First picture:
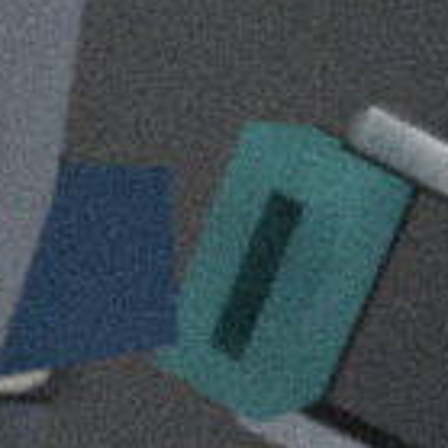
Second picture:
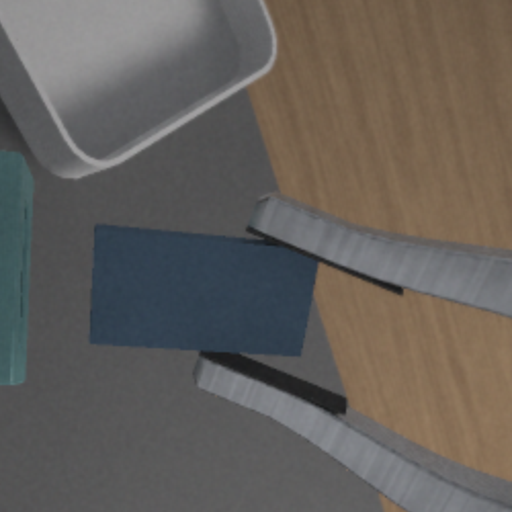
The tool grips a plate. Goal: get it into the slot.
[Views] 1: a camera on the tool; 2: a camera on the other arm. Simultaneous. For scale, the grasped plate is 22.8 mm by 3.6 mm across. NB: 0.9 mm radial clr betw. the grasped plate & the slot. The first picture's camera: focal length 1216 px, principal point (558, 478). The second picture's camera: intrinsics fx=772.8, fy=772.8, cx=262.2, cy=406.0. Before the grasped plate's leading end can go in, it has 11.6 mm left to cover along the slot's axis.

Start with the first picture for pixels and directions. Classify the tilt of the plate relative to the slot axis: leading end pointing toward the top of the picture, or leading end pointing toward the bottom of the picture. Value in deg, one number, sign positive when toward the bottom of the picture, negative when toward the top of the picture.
+1
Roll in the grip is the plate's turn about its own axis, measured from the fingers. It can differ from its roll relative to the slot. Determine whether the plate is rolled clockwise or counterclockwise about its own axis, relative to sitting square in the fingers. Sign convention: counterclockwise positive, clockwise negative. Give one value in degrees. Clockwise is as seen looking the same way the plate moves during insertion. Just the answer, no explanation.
-1
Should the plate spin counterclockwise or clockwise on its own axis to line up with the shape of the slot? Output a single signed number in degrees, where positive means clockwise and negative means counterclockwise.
+26
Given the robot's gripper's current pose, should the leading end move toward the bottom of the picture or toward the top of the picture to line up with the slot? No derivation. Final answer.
down
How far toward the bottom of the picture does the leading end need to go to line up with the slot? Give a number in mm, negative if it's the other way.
+4
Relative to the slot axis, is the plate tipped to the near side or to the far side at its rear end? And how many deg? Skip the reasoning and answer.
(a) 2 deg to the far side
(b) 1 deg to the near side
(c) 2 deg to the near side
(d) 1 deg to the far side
a
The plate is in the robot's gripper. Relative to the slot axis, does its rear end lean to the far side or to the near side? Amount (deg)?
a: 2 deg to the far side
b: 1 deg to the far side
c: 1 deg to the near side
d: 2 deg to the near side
a
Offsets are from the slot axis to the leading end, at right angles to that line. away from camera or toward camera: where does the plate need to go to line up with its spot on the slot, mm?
toward camera, 6 mm
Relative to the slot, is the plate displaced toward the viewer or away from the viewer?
Away from the viewer
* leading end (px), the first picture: (163, 256)
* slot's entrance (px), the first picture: (253, 277)
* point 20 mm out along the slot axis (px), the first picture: (173, 290)
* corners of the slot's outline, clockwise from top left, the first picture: (269, 187), (302, 206), (237, 362), (206, 344)
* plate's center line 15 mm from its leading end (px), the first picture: (88, 262)
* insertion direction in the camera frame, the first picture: [0.26, -0.24, 0.94]
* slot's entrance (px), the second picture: (23, 275)
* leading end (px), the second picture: (91, 285)
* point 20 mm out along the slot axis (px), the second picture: (138, 284)
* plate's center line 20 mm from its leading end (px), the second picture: (196, 293)
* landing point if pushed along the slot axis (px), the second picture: (28, 280)
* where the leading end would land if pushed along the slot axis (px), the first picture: (209, 251)
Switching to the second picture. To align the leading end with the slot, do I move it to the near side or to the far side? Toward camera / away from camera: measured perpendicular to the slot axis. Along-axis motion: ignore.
near side
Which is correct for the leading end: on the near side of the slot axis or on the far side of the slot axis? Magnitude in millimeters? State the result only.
7 mm to the far side
